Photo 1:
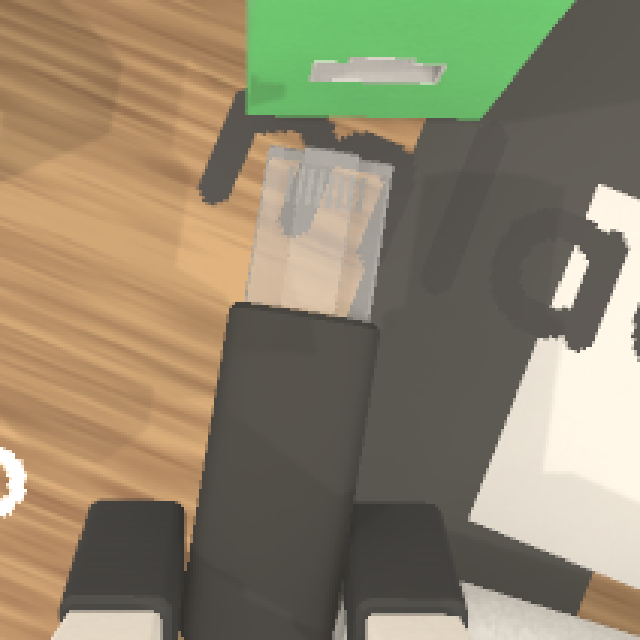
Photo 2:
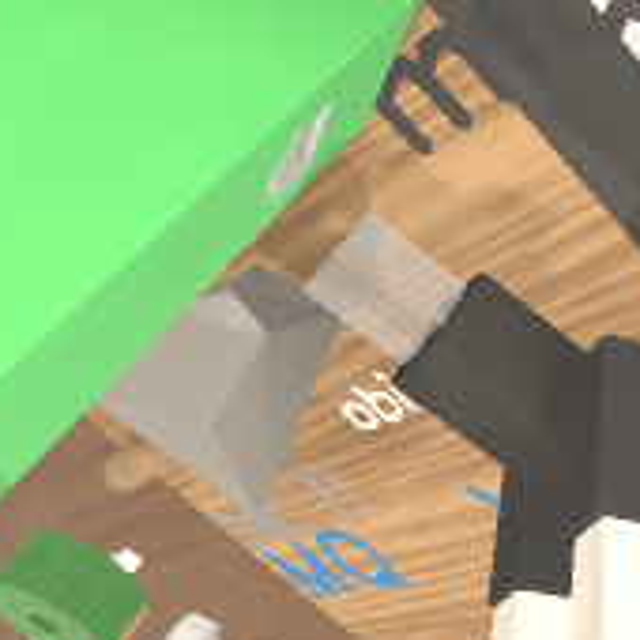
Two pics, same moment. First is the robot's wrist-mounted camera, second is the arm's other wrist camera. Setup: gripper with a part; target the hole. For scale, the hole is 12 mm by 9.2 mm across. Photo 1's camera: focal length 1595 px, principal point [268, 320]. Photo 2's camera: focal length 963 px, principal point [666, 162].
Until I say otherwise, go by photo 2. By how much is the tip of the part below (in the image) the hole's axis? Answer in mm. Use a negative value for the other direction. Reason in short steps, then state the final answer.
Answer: Tip at [335, 249], hole at [301, 153]
Gap along the axis ≈ 9.7 mm
Pushed straight in, it lands at [264, 205]
Its miss has a component of 63.9 px toward the bottom of the picture
Scale that way ≈ 8.62 px/mm
Offset = 63.9 / 8.62 = 7.4 mm
Answer: 7.4
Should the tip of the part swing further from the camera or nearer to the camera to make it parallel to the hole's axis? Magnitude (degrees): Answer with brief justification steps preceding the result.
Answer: If it were straight, the part would be seen about 82° from end-on
It's seen about 89° from end-on
Its tail end leans 89 - 82 = 7° further from the camera, so its tip points nearer to the camera
Answer: Further, 7 degrees
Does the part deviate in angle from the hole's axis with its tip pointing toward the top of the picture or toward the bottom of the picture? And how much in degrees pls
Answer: Up, 5 degrees
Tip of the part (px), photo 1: [330, 160]
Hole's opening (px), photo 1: [376, 72]
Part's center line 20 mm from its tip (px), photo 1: [296, 370]
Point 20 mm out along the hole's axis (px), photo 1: [375, 276]
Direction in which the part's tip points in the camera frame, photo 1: [0.16, -0.98, 0.08]
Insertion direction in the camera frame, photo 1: [0.01, -1.00, 0.08]
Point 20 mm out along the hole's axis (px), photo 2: [443, 243]
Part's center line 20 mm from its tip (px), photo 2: [467, 349]
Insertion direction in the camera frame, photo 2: [-0.83, -0.55, -0.09]
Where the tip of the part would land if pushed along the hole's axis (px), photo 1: [331, 58]
